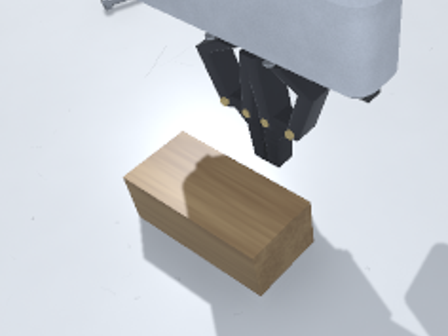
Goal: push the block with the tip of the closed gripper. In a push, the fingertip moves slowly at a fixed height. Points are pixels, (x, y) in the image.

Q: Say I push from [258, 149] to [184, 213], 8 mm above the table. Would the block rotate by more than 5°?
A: Yes.
